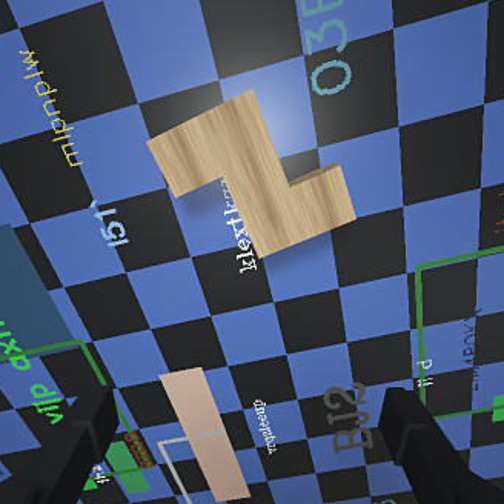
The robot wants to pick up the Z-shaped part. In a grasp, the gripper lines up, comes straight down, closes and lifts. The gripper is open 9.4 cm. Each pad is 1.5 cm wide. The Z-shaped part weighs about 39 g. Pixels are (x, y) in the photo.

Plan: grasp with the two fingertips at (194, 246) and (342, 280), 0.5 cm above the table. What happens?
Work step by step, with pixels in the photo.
Way in: clear.
The fingers overlap it by 1.2 cm from their tips.
They only catch its edge, so the first finger pushes it aside.
Answer: A finger catches its edge, and pushes it aside.
